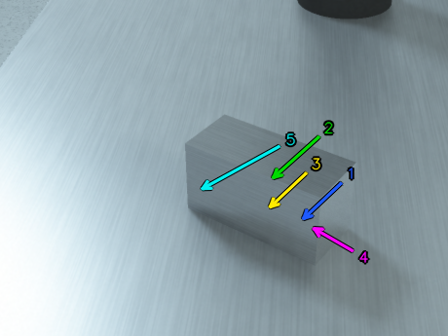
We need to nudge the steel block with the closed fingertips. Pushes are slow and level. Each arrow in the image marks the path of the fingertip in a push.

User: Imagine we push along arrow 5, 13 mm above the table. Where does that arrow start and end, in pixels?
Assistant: From [278, 146] to [202, 188]

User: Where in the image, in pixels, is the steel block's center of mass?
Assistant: [267, 186]

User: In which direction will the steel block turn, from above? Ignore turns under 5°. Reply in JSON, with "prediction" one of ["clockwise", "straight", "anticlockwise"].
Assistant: {"prediction": "anticlockwise"}
